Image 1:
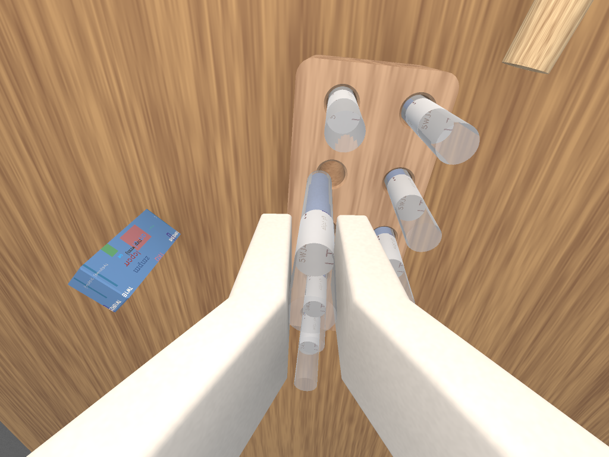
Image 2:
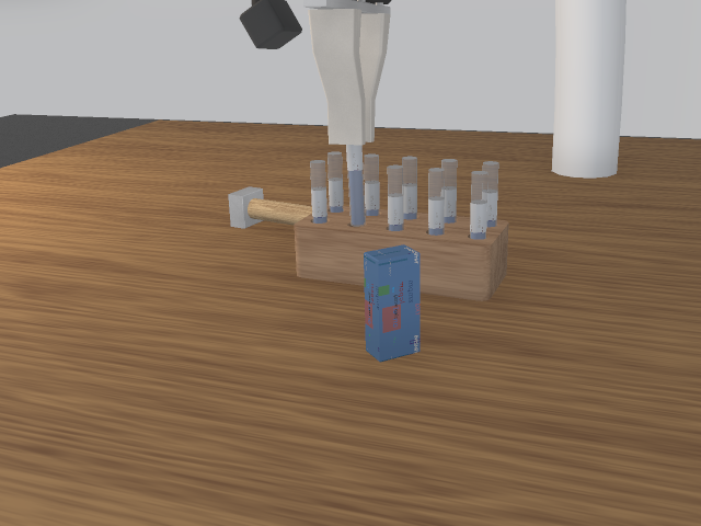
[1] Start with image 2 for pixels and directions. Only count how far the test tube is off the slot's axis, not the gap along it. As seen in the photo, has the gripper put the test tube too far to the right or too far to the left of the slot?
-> It has put it too far to the right.
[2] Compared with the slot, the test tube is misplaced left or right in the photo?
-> Right
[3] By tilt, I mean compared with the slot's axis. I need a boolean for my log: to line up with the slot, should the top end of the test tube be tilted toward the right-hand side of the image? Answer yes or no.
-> yes
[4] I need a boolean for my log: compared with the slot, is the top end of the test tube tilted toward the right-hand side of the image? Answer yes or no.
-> no
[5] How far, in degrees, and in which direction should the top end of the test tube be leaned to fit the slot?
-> 1.7° to the right
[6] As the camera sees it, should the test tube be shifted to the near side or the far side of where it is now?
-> the far side
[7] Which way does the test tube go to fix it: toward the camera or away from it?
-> Away from the camera, 5.3 mm.
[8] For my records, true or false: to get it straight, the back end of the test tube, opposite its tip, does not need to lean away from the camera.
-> True
